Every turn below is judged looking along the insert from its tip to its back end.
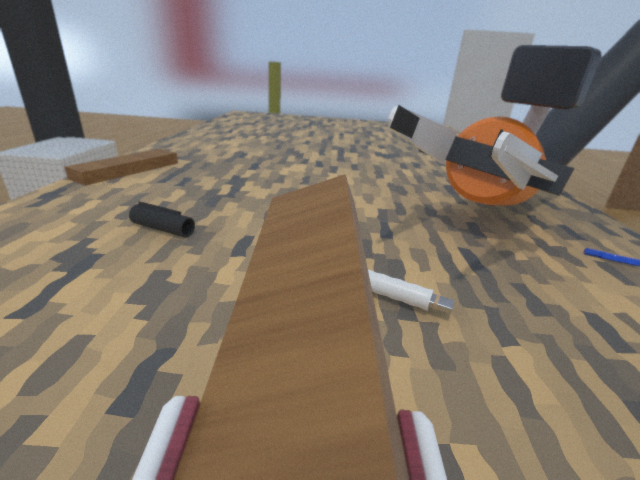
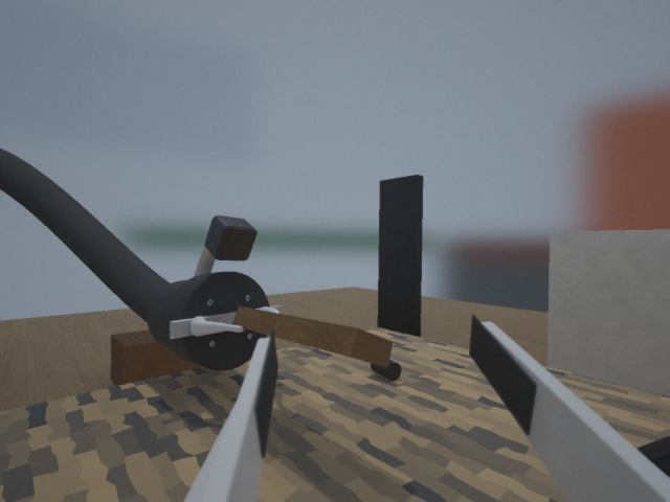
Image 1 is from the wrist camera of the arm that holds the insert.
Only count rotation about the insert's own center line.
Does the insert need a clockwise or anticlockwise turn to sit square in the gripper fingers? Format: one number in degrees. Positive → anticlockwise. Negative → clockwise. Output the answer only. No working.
23

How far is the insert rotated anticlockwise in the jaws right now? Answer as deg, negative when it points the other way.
-23
